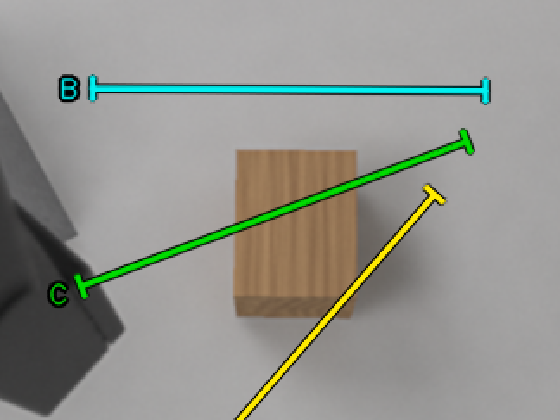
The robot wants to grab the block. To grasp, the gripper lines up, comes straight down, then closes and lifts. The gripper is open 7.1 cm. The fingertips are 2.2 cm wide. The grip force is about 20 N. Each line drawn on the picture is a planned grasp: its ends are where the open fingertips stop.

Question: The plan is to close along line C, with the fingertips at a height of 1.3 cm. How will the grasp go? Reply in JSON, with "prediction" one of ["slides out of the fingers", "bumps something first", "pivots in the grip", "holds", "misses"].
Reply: {"prediction": "holds"}
